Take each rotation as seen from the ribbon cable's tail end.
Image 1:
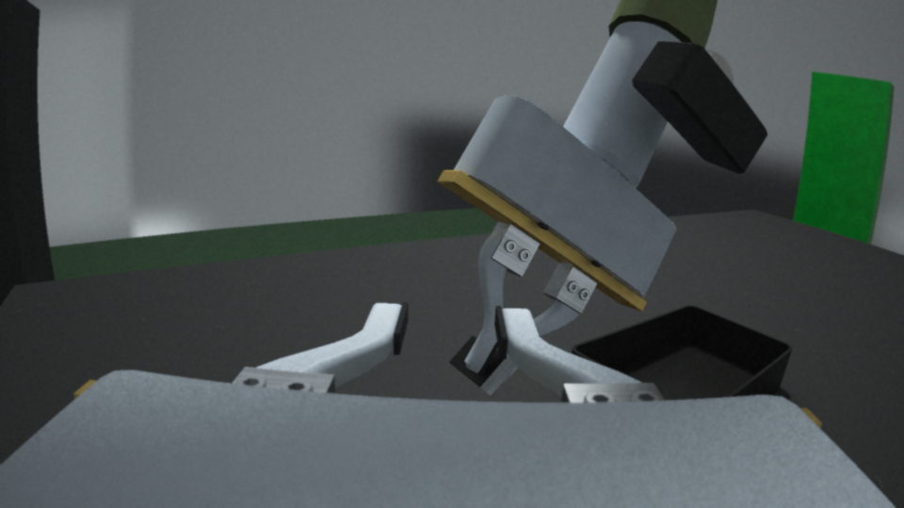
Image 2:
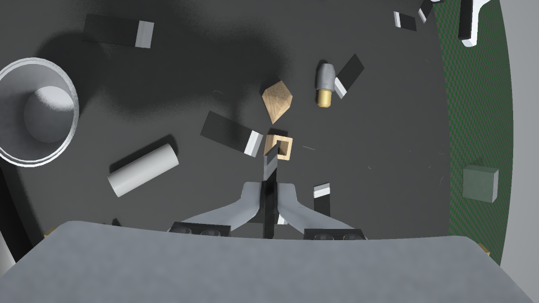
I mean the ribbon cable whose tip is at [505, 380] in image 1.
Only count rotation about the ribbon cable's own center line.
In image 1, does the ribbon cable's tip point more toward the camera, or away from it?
Toward

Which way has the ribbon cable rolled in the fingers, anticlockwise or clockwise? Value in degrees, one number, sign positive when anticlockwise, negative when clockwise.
+14

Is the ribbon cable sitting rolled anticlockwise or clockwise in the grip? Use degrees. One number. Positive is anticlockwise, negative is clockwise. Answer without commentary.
+14
